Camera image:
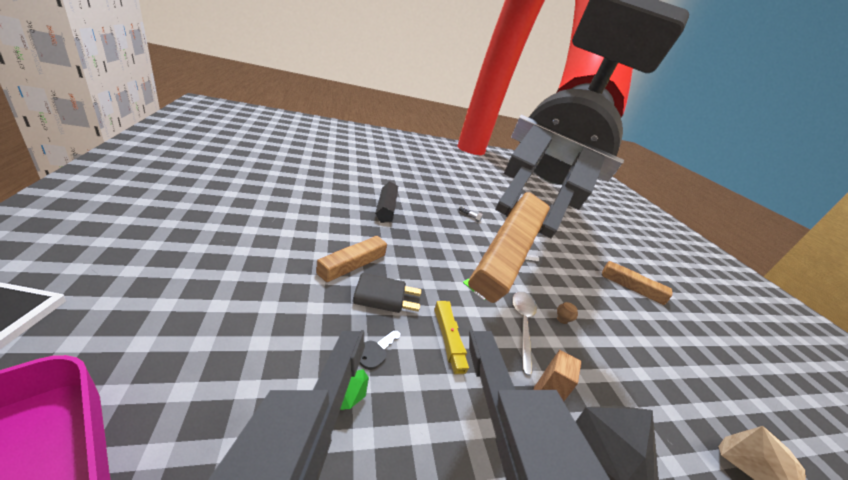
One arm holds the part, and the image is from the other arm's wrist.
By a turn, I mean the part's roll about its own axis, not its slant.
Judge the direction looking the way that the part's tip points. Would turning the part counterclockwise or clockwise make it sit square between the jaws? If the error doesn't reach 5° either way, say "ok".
clockwise
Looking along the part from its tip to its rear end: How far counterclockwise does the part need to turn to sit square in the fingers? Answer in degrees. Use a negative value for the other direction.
11
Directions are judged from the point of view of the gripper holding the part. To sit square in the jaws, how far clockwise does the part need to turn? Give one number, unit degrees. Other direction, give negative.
11
